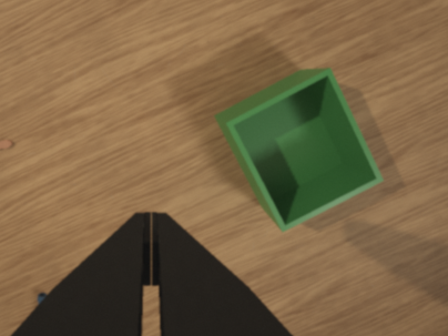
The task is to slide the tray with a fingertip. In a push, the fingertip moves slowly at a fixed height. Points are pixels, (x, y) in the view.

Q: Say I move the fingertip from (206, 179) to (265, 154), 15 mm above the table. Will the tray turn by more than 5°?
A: No.
